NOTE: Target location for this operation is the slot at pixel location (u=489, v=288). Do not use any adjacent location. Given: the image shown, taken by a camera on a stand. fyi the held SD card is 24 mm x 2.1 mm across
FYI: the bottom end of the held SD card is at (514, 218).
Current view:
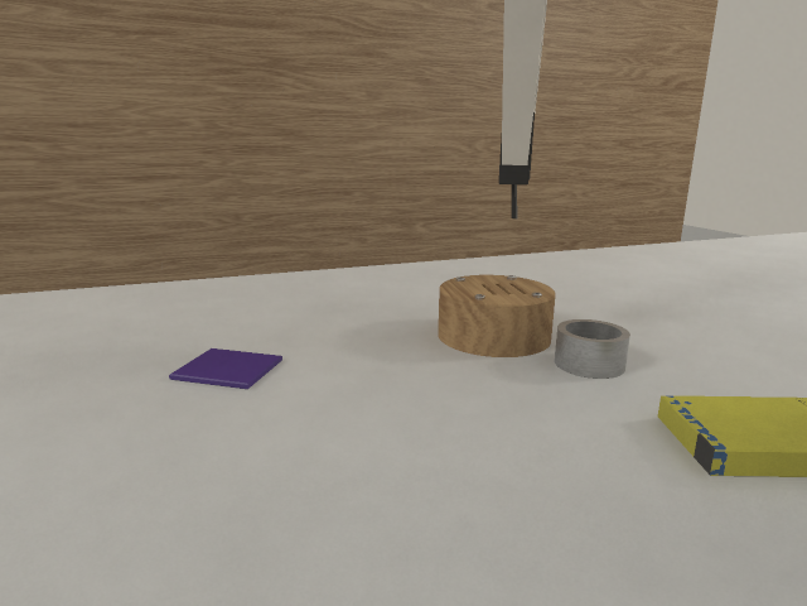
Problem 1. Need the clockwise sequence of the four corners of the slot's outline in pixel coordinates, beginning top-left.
(480, 283), (484, 283), (498, 294), (494, 294)
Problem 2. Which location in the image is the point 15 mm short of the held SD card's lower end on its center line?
(514, 189)
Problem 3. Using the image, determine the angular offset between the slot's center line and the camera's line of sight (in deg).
75°
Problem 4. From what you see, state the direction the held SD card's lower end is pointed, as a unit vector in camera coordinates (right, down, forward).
[0.03, 0.99, 0.12]
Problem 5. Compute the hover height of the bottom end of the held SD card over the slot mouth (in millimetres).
43 mm
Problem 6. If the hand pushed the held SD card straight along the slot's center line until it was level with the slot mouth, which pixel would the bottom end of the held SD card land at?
(509, 297)
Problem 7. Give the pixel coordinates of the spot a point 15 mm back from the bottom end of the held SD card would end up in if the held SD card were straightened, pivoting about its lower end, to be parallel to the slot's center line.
(516, 189)
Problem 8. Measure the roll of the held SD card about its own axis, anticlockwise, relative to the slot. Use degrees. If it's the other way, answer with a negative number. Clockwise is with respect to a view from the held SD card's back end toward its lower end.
-23
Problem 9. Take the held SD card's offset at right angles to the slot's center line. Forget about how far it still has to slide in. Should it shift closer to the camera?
No
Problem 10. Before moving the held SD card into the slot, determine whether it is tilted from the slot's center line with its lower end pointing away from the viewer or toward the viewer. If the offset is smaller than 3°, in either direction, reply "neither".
Toward
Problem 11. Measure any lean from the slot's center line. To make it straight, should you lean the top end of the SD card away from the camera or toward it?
toward
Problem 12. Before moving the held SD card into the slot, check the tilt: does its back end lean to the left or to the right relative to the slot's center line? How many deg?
Left, 4°
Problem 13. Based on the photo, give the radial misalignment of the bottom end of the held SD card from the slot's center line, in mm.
19 mm
